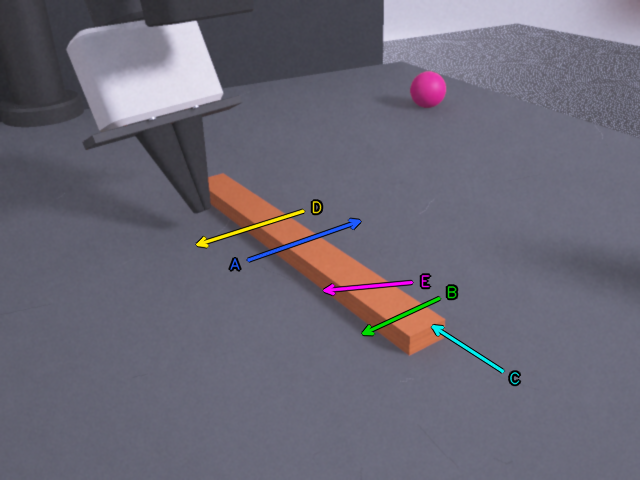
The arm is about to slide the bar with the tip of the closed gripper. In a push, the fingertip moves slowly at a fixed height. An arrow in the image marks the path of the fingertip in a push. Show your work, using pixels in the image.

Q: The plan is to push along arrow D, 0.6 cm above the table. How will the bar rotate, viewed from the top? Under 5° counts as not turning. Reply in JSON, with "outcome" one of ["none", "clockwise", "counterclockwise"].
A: Center of mass: (294, 242)
Path: (302, 211) to (198, 244)
Looking along the push, its line passes 3.8 cm right of the center of mass.
Pushing on the right turns it counterclockwise.
Answer: {"outcome": "counterclockwise"}
